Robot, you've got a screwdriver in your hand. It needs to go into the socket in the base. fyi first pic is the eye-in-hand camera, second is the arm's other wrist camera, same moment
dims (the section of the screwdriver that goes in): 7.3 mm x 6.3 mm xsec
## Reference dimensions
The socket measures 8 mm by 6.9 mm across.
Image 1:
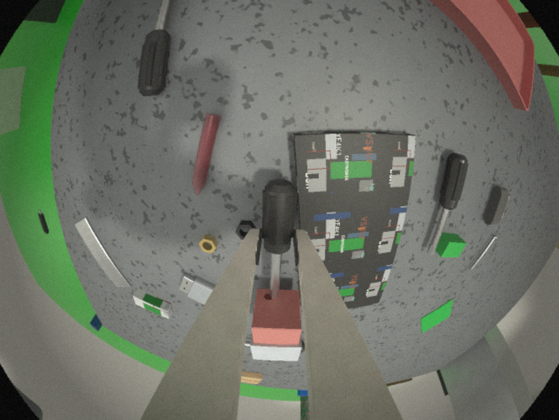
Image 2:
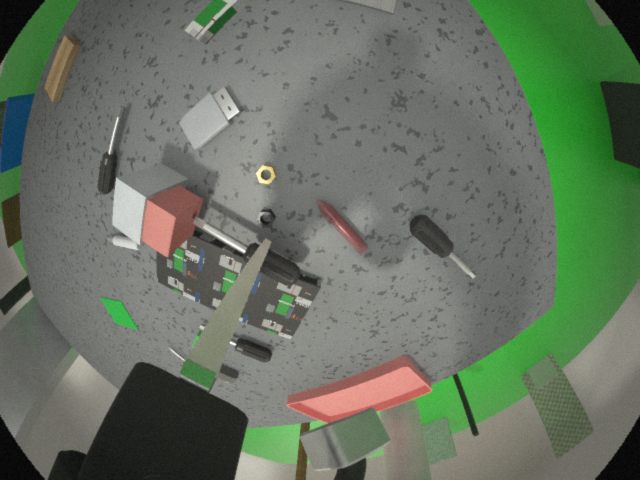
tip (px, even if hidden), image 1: (274, 295)
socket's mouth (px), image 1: (268, 296)
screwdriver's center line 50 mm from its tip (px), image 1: (276, 247)
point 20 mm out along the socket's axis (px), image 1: (268, 280)
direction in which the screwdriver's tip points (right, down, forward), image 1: [-0.05, 0.89, 0.45]
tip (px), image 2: (195, 219)
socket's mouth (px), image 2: (195, 214)
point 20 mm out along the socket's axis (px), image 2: (215, 226)
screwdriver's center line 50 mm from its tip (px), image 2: (248, 251)
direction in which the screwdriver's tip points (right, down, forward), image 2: [-0.85, -0.49, -0.20]
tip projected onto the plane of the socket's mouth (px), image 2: (193, 219)
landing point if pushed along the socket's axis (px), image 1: (274, 296)

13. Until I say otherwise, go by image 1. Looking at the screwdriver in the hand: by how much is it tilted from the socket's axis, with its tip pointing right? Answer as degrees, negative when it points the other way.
-1

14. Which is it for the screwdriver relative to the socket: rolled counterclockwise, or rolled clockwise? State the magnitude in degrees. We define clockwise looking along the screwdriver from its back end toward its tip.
Can't tell exactly from this view: somewhere between 29° clockwise and 5° counterclockwise. I'd look again from closer, or from another side.
